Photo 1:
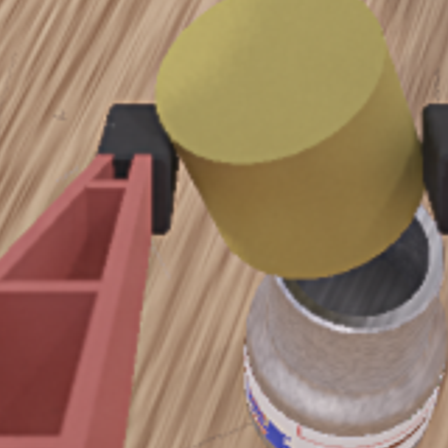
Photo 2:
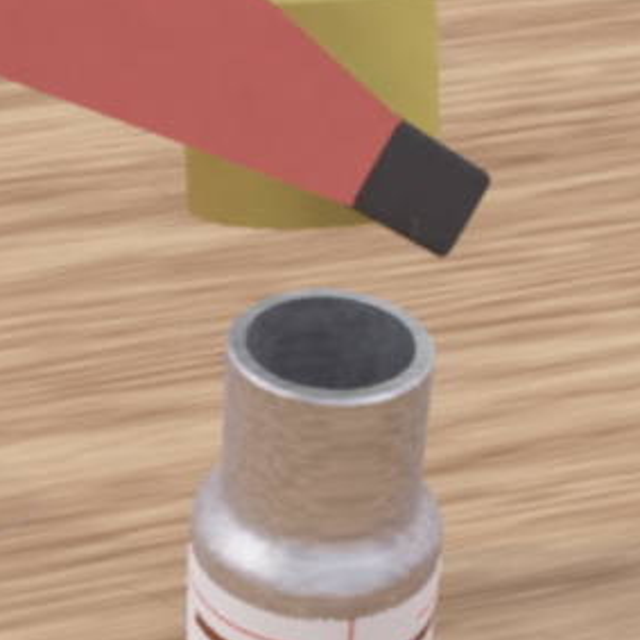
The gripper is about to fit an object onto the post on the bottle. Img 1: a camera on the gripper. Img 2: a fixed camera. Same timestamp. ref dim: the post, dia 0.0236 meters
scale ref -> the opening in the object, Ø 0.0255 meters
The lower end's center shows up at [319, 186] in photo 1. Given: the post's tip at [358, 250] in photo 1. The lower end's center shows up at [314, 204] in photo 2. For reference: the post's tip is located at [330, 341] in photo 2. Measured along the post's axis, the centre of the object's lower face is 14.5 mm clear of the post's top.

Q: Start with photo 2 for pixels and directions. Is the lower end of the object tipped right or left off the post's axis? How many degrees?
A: Right, 6.2°
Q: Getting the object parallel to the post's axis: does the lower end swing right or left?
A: Left
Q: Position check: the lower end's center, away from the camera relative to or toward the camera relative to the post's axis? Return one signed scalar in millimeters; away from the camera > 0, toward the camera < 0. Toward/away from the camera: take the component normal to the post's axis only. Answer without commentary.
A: 5.3
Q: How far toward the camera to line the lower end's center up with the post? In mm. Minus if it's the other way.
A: 5.3
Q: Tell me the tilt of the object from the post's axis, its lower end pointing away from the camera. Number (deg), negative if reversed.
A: -17.9
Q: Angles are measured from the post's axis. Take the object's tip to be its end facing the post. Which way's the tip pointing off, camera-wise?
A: Toward the camera.
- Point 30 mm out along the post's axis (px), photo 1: [375, 131]
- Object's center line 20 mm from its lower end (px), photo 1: [276, 86]
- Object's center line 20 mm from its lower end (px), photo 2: [307, 22]
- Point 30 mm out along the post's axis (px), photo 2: [349, 100]
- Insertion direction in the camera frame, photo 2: [-0.03, 0.84, 0.55]
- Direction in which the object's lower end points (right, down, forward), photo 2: [0.05, 0.97, 0.25]
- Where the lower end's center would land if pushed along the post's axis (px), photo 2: [306, 314]
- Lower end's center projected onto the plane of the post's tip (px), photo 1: [314, 240]
